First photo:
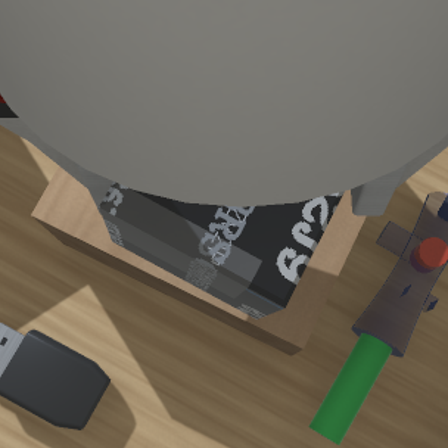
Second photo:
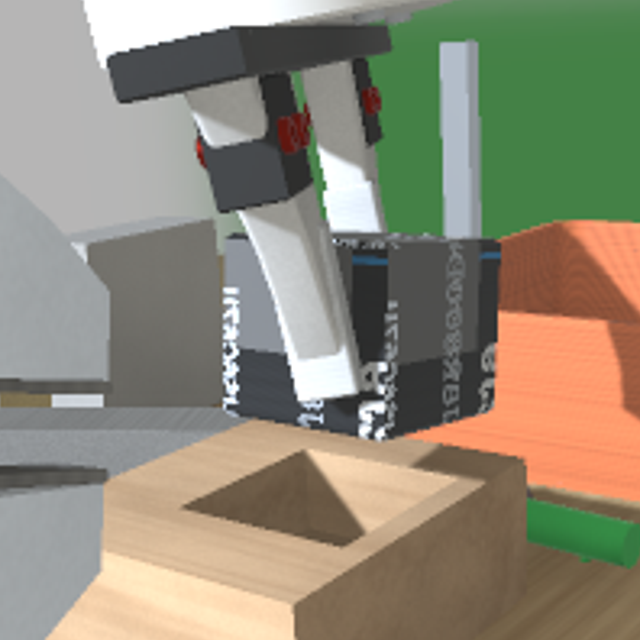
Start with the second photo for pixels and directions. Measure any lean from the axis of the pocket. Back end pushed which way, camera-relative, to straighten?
Toward the camera.
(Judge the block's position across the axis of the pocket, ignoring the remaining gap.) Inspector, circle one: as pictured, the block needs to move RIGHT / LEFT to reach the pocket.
Left
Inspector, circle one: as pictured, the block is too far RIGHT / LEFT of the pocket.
Right
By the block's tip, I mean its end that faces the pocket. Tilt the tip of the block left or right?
Right
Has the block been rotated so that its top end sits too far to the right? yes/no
yes
